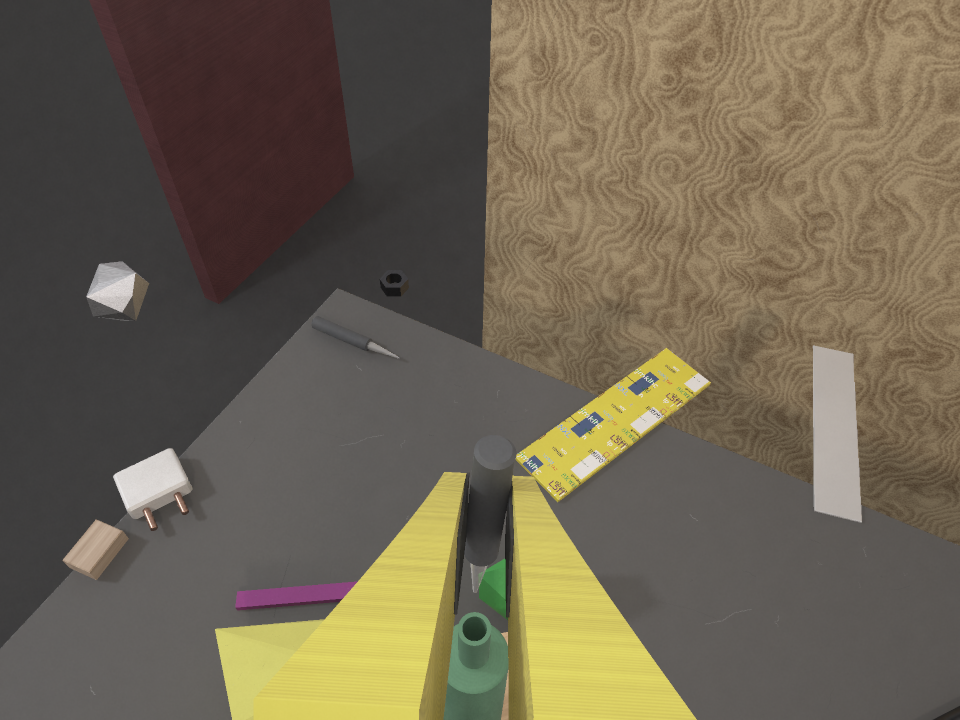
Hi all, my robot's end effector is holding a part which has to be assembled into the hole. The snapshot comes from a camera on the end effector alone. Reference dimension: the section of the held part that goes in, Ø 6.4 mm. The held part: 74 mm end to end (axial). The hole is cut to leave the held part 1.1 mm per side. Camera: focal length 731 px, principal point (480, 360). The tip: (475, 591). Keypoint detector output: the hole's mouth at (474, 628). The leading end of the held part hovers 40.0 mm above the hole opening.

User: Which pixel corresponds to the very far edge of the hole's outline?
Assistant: (474, 616)
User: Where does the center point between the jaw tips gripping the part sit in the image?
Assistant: (487, 505)
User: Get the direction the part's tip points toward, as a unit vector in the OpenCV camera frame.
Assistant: [-0.07, 0.68, 0.73]
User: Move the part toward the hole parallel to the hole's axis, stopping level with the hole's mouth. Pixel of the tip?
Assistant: (473, 636)
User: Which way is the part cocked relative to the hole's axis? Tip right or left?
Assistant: Left
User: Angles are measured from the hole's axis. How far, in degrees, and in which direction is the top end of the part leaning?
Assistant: 3° to the right
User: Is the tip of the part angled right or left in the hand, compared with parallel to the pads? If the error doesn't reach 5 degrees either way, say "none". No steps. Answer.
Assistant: none
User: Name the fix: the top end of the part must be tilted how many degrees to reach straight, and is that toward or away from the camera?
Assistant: 3 degrees toward the camera
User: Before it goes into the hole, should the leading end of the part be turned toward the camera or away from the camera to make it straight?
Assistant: away
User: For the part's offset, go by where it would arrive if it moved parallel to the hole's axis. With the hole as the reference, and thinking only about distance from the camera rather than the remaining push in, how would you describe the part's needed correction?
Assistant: Further from the camera
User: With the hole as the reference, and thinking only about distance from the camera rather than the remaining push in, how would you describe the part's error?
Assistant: Closer to the camera than the target
